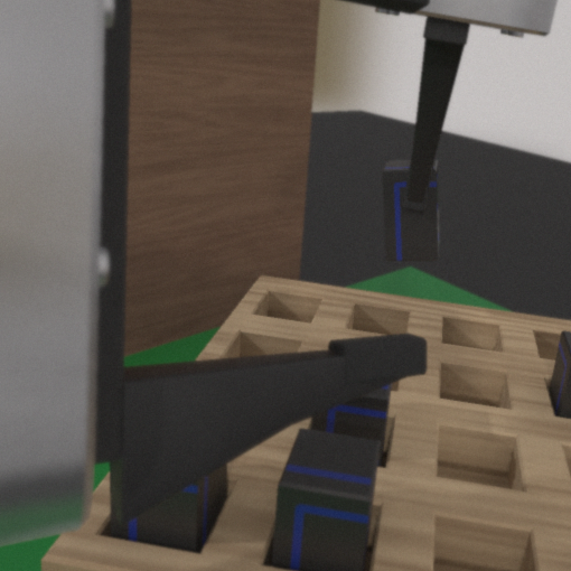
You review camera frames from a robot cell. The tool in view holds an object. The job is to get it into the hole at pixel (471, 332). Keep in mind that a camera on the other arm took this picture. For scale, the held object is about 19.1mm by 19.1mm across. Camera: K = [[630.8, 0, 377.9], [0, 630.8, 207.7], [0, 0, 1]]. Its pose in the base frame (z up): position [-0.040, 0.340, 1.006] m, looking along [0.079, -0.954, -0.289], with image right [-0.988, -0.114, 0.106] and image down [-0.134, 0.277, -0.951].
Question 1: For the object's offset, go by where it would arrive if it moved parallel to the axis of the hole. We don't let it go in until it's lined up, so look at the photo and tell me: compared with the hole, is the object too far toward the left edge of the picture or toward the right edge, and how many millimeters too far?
Toward the left edge, 26.3 mm
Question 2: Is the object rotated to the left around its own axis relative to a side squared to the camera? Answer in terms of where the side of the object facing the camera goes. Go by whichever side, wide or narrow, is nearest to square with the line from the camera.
yes
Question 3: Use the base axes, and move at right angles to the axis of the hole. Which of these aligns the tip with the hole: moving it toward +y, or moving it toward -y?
+y
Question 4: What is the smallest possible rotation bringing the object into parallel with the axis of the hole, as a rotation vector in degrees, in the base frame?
[0, -9, 0]
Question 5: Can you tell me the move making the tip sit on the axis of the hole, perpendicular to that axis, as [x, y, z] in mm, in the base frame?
[-26.1, 4.4, 0.0]
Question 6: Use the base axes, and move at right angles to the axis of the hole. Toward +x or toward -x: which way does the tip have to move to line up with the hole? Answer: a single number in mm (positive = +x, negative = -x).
-26.1
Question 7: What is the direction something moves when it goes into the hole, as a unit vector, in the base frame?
[0.00, 0.00, -1.00]
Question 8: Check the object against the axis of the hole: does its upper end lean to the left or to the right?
left
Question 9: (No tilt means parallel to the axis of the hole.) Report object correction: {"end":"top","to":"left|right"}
{"end":"top","to":"right"}
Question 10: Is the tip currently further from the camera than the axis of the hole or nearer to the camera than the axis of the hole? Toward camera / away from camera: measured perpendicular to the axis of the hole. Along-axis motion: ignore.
further
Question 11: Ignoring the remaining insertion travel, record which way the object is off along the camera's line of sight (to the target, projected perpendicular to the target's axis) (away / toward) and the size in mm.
Away, 3.3 mm
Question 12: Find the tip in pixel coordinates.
[413, 252]
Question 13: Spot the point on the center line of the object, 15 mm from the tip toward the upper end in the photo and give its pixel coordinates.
[412, 214]
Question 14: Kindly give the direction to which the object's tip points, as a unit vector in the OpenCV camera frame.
[0.04, 0.96, 0.27]
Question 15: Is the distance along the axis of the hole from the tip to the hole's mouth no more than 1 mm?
no
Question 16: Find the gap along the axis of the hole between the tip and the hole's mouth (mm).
27.4 mm
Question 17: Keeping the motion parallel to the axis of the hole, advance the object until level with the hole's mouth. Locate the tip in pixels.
[404, 317]
